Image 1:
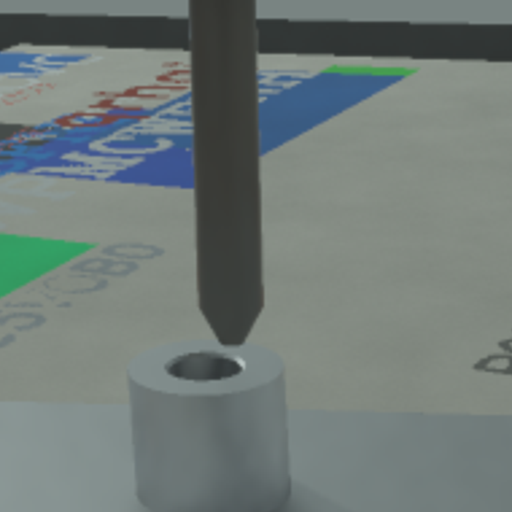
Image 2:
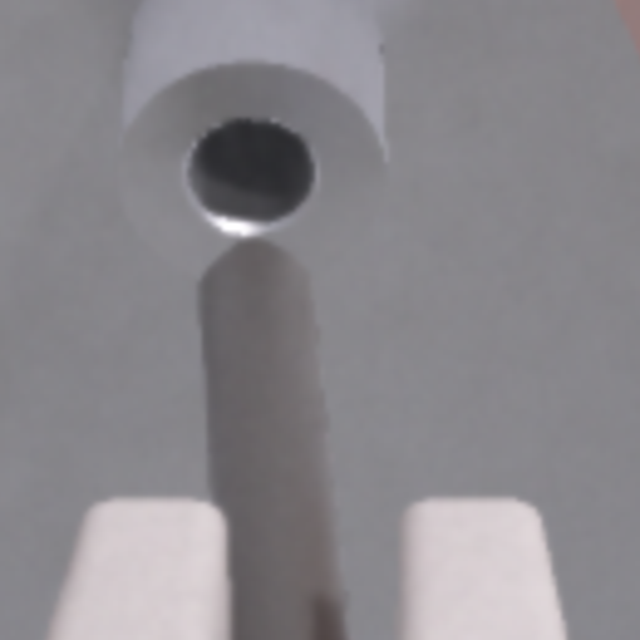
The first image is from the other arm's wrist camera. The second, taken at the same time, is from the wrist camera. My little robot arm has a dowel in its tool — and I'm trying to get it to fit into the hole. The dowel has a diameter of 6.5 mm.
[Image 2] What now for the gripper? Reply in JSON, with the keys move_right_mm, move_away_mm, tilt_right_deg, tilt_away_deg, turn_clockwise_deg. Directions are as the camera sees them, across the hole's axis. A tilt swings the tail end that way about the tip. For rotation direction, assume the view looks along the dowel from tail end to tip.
{"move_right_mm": -0.2, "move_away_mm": -3.3, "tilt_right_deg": -4, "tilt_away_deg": 0, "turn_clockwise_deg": 0}
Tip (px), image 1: x=231, y=343
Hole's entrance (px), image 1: x=204, y=366
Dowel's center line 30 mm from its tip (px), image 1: x=223, y=45
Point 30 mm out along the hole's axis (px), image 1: x=185, y=77
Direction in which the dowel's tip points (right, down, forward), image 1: [0.06, 0.99, 0.15]
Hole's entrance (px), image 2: x=251, y=176
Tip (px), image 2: x=252, y=252
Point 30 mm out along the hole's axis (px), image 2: x=241, y=509
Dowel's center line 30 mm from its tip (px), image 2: x=281, y=597
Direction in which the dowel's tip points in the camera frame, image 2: [-0.11, -0.48, 0.87]
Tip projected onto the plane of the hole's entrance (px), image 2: x=253, y=222
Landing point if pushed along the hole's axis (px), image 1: x=233, y=371
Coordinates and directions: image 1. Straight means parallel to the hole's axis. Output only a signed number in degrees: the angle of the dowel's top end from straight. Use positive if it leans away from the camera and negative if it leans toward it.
3.3
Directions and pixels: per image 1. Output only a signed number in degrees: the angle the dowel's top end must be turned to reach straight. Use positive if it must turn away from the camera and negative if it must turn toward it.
-3.3
